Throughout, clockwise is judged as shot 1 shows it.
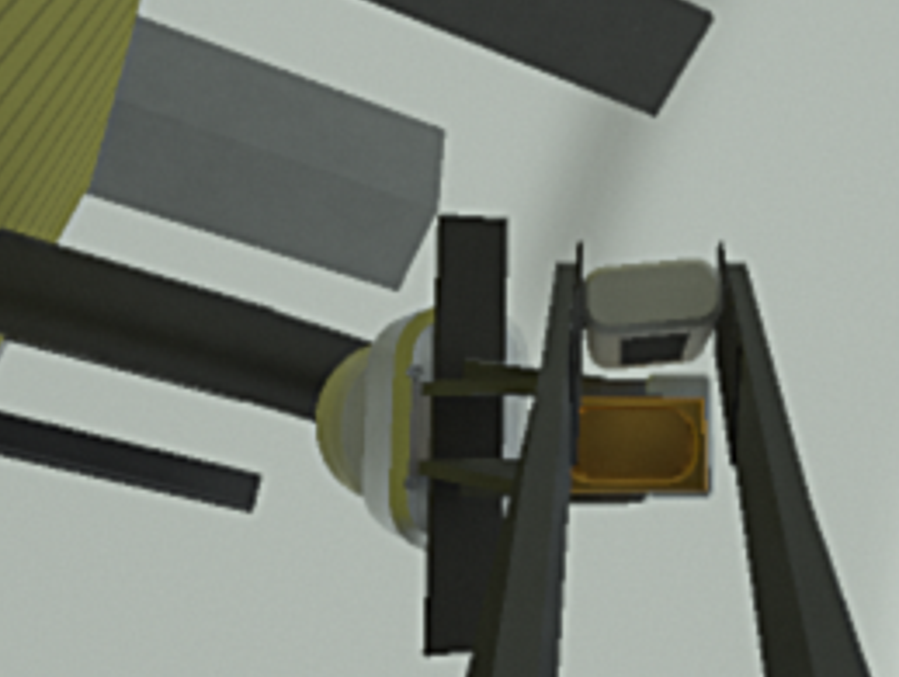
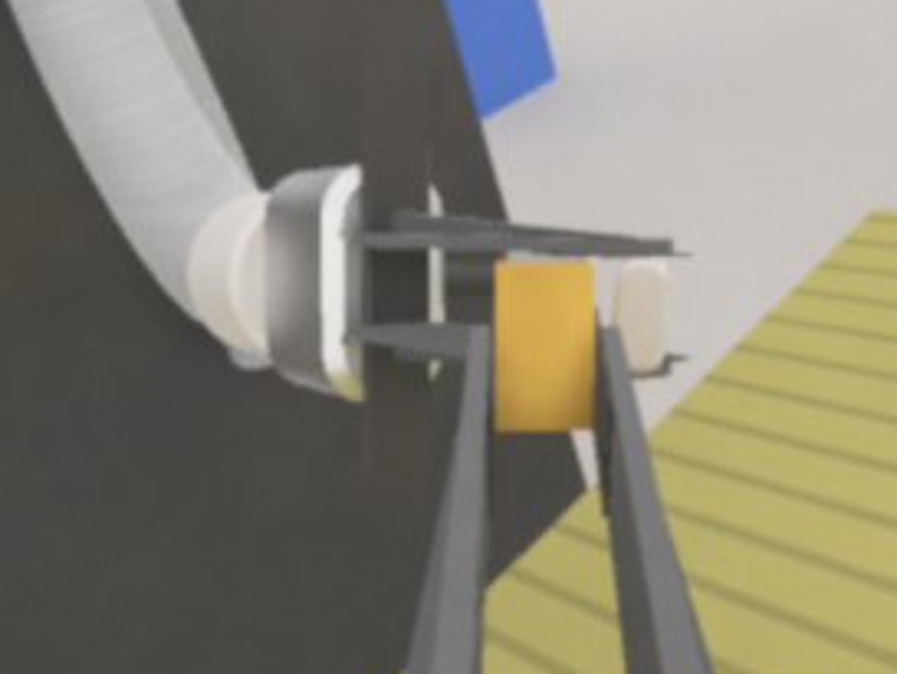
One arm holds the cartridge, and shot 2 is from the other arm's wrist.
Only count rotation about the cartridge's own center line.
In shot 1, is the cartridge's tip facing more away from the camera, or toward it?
Away

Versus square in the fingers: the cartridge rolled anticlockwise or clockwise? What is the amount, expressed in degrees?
Anticlockwise, 6°
